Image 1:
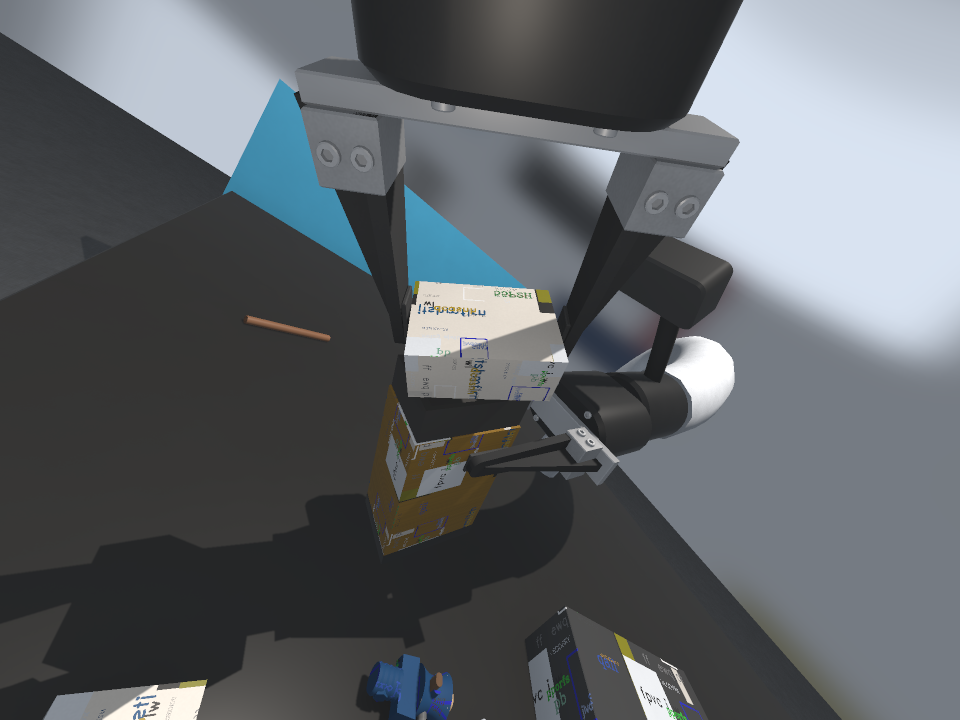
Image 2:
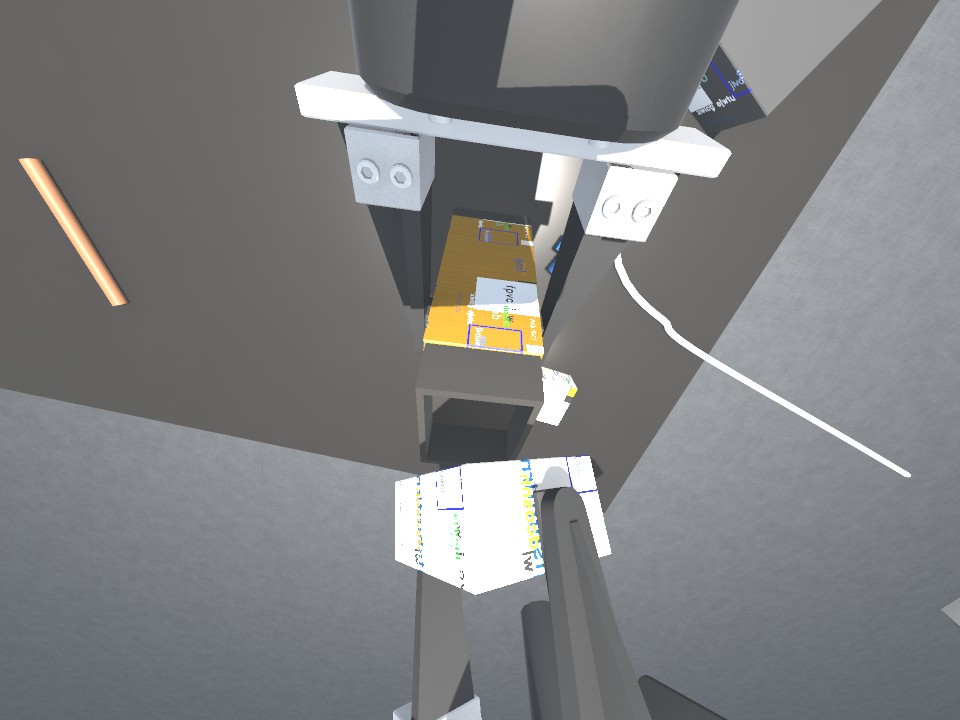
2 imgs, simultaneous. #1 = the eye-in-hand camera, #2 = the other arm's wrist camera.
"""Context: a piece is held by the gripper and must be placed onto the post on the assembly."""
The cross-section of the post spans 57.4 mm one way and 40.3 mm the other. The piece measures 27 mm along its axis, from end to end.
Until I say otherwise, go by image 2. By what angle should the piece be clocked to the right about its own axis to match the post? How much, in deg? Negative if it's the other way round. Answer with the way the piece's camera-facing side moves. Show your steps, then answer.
Across its leading end, its midline runs from [421, 474] to [529, 465]
Matched to the post, that would run from [417, 476] to [540, 463]
So it's rolled about 23° to the right
Answer: -23
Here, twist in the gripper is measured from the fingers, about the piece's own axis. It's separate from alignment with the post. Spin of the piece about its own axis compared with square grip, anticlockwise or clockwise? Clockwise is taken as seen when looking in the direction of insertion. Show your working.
Across its leading end, its midline runs from [421, 474] to [529, 465]
Square in the fingers, that would run from [424, 474] to [526, 466]
So it's rolled about 6° anticlockwise
Answer: anticlockwise
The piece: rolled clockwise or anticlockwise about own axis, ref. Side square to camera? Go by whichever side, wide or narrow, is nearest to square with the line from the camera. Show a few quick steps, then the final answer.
Across its leading end, its midline runs from [421, 474] to [529, 465]
Square to the camera, that would run from [418, 476] to [541, 462]
So it's rolled about 30° clockwise
Answer: clockwise
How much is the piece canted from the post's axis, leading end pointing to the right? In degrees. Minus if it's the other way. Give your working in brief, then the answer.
Leading end at [480, 469]
20 mm back along its center line: [487, 533]
If it were straight, that would be at [477, 532]
The difference has a component of 10.6 px to the right
At about 3.13 px/mm, that's 10.6 / 3.13 = 3.4 mm
Its rear end leans asin(3.4 / 20) = 10° that way, so its leading end points to the left
Answer: -10
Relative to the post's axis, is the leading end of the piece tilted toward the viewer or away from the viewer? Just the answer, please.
toward
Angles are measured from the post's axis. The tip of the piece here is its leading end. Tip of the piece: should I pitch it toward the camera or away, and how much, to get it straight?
Away, 19°
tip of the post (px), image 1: [465, 376]
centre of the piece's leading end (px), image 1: [478, 360]
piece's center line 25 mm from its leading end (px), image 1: [485, 321]
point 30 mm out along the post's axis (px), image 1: [484, 323]
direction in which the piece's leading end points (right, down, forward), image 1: [-0.11, 0.65, 0.75]
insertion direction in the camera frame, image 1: [-0.30, 0.82, 0.49]
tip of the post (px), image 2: [472, 437]
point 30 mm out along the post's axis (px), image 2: [465, 523]
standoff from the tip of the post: 12.5 mm
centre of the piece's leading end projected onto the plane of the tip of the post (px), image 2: [482, 437]
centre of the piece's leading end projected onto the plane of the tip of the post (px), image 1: [471, 381]
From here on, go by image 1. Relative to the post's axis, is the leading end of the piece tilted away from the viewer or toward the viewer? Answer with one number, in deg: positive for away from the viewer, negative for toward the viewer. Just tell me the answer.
20
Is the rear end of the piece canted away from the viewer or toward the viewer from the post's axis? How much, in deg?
toward, 20°
